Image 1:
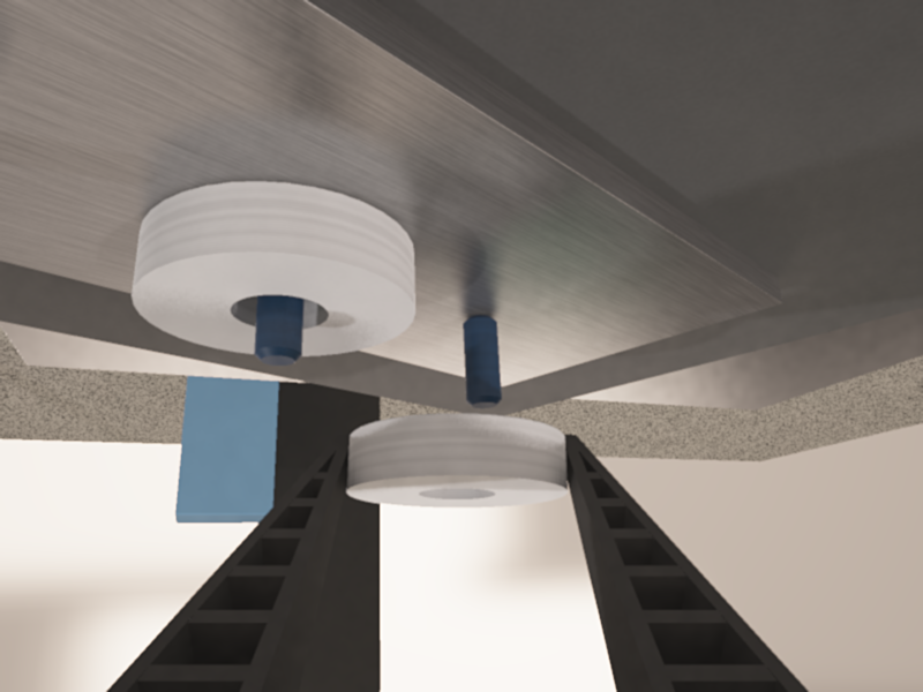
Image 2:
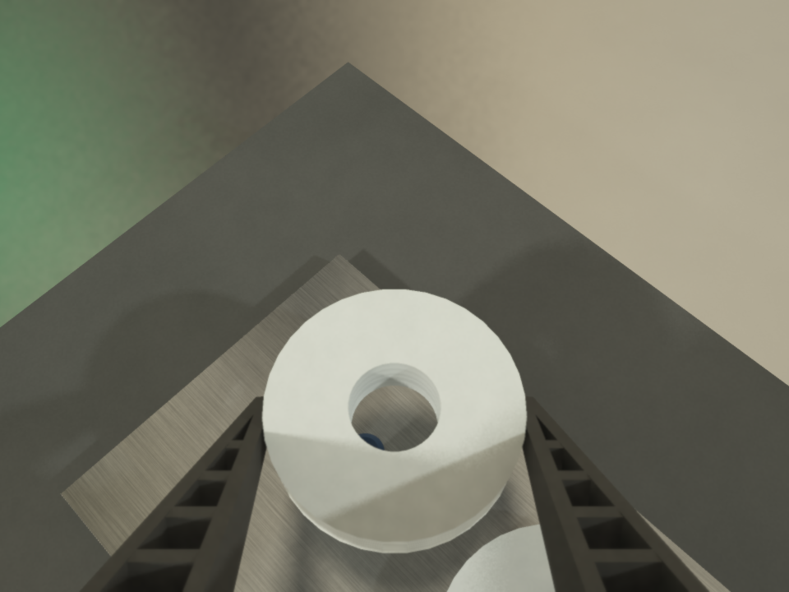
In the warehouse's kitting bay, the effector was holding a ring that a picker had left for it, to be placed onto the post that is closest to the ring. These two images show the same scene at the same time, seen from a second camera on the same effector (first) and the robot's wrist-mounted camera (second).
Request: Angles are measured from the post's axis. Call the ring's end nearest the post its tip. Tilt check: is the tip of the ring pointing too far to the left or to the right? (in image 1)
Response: right
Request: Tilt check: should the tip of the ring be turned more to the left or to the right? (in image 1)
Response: left
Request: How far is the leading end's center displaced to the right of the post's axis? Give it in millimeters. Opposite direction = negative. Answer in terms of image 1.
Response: -6.9
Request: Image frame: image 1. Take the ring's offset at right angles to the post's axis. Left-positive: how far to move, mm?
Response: -6.9 mm
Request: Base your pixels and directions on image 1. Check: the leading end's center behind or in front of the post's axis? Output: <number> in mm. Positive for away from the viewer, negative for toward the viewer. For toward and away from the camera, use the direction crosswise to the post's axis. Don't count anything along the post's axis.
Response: 2.6
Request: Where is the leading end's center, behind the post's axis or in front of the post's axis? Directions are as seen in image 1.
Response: Behind
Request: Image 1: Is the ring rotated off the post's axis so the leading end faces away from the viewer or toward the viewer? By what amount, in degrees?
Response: 1° away
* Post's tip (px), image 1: (484, 405)
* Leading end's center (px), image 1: (457, 440)
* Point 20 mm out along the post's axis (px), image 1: (488, 489)
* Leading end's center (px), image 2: (394, 426)
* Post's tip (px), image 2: (364, 450)
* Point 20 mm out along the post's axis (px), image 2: (356, 419)
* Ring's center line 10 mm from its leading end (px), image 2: (394, 410)
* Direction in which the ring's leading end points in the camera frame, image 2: [0.00, 0.45, 0.89]
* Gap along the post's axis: 7.6 mm
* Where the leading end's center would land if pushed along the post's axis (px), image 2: (395, 437)
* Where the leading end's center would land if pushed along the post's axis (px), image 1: (456, 409)
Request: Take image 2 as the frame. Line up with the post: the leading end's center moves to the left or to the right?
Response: Left
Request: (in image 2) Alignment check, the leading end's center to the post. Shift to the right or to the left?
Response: Left
